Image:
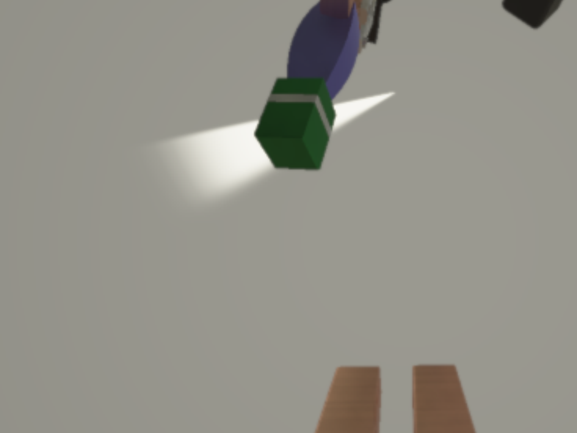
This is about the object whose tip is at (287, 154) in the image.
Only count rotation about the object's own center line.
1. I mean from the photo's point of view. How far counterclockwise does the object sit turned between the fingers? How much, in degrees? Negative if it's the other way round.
18

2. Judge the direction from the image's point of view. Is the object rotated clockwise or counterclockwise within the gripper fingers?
Counterclockwise

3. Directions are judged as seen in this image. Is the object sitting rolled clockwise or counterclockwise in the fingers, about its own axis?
Counterclockwise

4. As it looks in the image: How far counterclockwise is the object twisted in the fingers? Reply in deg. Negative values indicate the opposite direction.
18
